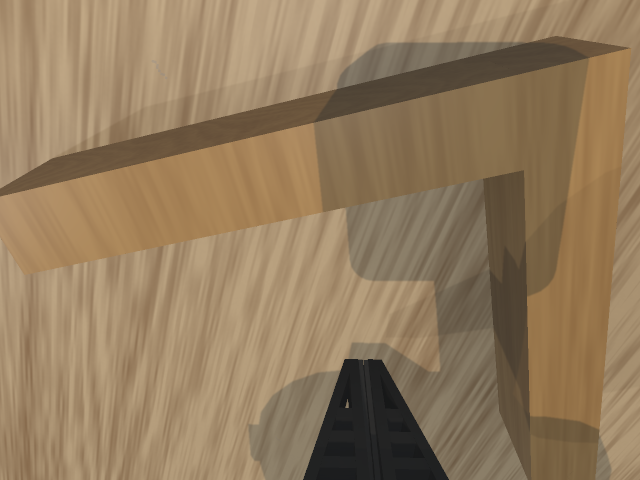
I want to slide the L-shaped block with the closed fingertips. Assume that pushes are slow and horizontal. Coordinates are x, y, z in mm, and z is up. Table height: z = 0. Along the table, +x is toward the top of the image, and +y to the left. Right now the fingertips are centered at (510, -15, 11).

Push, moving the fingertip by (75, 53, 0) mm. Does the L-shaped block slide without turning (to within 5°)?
No.

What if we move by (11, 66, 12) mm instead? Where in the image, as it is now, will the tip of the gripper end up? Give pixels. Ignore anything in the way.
(38, 370)
